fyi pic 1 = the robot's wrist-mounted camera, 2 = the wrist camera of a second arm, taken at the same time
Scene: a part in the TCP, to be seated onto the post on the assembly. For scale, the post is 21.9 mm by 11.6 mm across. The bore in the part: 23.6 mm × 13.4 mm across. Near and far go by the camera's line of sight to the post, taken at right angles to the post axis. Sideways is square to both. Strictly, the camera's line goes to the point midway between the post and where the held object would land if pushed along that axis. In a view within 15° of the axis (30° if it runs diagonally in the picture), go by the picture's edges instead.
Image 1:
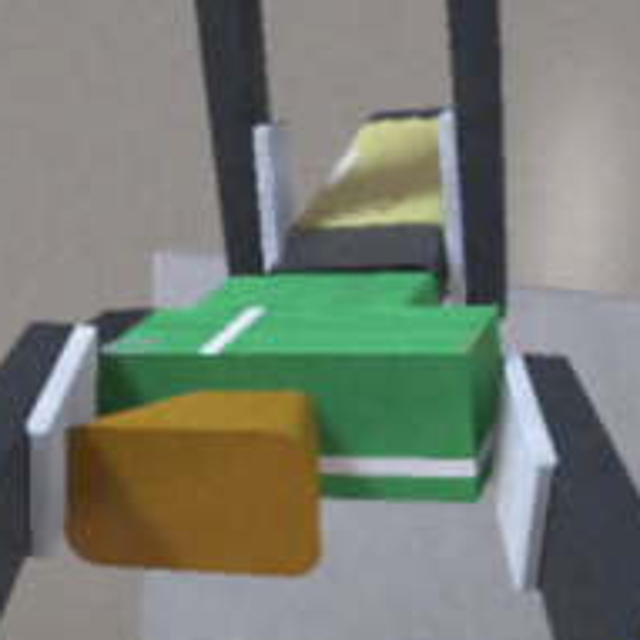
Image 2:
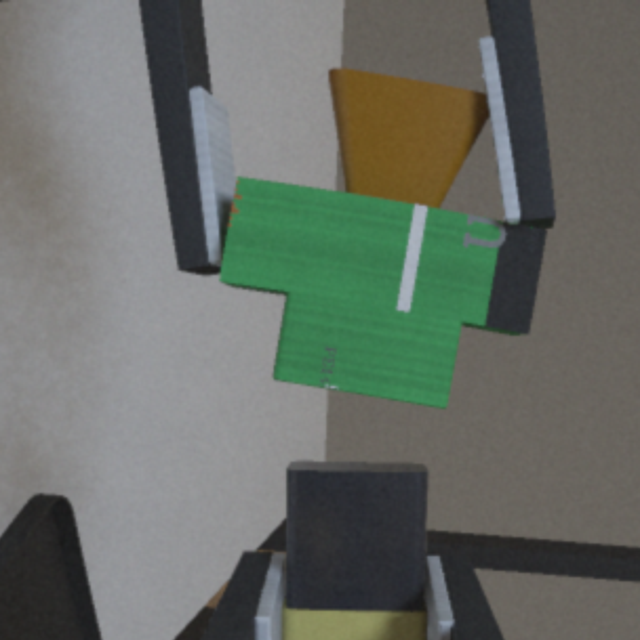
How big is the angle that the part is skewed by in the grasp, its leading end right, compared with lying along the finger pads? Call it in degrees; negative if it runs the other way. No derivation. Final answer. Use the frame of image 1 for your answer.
17
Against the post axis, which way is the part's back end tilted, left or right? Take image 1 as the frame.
Left
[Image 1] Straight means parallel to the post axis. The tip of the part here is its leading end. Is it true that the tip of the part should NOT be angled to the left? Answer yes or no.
no
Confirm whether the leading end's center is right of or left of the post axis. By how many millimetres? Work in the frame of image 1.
0.0 mm
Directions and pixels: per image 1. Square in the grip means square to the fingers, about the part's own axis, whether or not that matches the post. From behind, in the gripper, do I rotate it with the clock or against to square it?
with
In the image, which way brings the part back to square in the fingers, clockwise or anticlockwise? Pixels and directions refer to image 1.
clockwise
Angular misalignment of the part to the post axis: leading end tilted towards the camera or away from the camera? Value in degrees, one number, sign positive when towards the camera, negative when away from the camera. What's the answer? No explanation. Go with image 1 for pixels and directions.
4
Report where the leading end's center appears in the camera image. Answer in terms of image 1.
(334, 338)
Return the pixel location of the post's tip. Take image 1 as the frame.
(348, 309)
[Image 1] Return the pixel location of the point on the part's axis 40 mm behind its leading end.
(216, 465)
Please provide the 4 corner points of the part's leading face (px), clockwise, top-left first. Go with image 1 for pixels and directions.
(225, 276), (435, 272), (445, 401), (241, 399)
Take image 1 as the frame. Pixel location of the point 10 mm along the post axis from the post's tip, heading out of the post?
(337, 333)
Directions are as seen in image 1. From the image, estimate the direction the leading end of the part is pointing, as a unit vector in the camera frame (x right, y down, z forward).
[0.32, -0.31, 0.89]
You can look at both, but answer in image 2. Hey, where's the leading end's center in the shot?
(359, 391)
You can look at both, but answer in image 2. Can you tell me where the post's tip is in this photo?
(357, 466)
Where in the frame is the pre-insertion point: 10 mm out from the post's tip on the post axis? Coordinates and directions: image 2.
(358, 403)
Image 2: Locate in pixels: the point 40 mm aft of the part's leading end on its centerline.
(402, 144)
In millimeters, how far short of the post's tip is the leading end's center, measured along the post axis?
11.8 mm
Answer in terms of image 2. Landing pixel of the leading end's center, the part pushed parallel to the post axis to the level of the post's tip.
(357, 466)
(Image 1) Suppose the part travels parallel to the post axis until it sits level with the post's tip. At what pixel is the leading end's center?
(348, 309)
